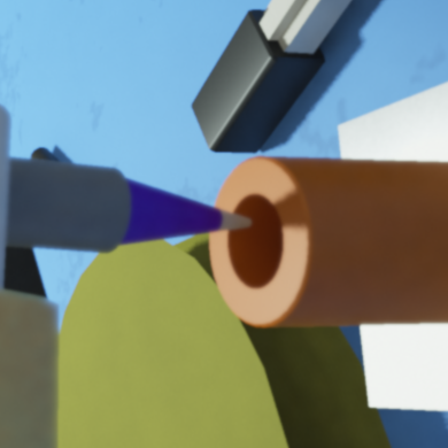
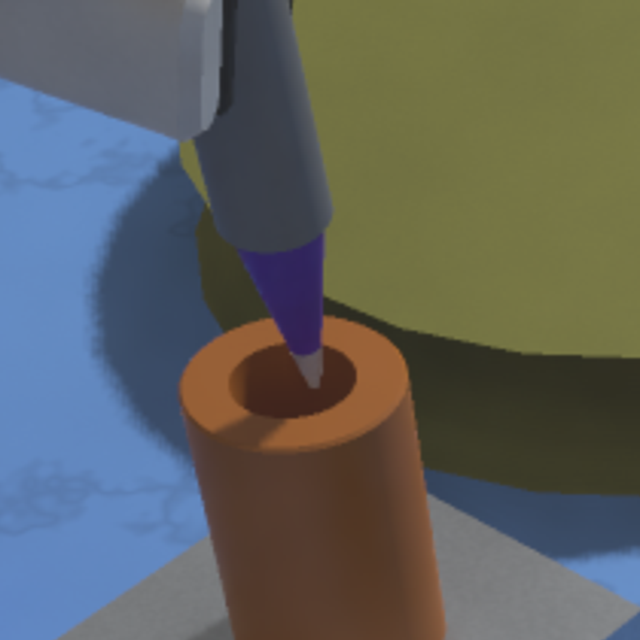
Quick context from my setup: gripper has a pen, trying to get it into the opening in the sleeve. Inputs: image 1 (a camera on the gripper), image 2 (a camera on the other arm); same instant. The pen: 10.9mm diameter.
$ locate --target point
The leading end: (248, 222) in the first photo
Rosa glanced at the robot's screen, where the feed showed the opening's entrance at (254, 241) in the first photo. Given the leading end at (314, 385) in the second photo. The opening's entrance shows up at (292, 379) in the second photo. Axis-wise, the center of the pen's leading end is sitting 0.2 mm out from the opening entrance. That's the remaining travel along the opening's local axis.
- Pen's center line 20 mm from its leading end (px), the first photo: (114, 210)
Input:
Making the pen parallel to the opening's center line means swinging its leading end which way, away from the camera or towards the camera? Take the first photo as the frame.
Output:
Towards
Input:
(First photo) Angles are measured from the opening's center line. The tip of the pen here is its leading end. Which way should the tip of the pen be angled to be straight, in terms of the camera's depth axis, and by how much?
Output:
Toward the camera, 5°
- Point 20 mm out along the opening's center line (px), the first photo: (112, 240)
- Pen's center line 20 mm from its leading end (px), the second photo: (275, 222)
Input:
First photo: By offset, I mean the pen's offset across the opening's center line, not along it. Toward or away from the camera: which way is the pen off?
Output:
Away from the camera
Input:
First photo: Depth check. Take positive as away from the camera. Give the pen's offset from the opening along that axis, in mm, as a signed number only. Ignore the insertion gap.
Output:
+1
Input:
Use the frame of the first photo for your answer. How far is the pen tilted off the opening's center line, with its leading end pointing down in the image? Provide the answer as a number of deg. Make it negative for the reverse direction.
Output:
4
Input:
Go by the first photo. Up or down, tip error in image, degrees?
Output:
Down 4°
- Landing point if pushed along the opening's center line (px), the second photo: (315, 386)
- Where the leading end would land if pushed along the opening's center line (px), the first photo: (250, 222)
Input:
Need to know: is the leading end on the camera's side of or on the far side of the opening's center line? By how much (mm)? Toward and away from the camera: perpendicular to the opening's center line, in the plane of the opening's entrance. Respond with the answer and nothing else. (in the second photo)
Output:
2 mm to the camera's side
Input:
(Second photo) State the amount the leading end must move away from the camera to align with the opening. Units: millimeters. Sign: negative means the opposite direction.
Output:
2
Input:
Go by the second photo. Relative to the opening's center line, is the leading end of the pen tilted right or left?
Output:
Right
